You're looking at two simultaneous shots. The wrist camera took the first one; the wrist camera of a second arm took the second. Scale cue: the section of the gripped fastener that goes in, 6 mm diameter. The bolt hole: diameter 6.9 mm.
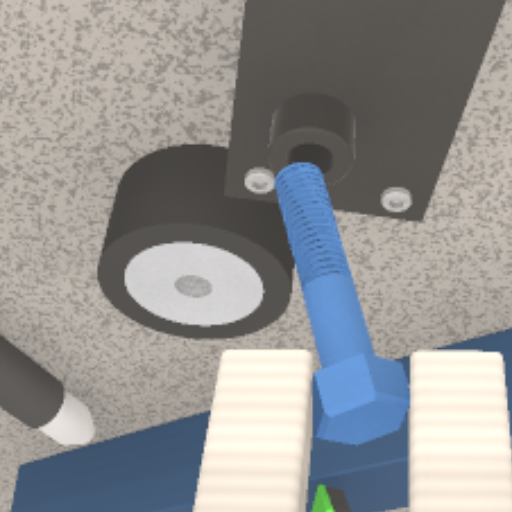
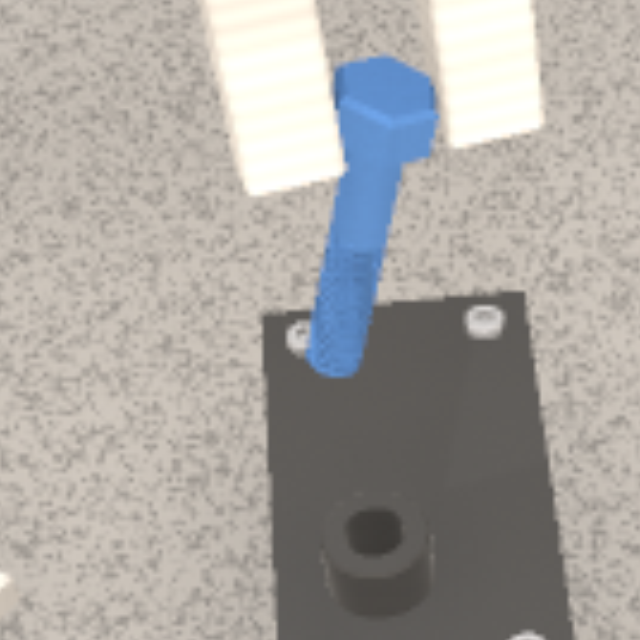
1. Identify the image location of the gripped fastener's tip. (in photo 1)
(298, 178)
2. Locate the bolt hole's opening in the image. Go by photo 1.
(310, 160)
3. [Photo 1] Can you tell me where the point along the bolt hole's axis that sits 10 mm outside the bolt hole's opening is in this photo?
(305, 212)
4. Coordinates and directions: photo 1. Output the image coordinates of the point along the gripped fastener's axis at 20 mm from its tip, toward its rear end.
(333, 308)
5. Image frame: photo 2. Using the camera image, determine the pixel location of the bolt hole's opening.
(374, 532)
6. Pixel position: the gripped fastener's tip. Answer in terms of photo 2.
(333, 359)
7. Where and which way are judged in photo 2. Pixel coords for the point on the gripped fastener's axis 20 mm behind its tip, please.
(363, 211)
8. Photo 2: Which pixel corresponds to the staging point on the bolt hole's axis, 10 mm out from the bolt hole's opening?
(365, 472)
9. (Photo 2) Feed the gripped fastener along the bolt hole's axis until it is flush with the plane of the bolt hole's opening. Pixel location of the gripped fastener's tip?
(348, 451)
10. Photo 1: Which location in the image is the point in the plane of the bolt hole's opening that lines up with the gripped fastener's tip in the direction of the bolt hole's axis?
(306, 97)
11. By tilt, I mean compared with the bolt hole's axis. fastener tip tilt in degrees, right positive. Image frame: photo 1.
-15
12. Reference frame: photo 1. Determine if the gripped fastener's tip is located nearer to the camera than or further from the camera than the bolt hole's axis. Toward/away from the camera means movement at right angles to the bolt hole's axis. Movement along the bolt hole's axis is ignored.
Nearer
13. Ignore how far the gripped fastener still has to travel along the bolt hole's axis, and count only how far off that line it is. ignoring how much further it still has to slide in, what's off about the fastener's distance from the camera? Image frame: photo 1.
it's too close
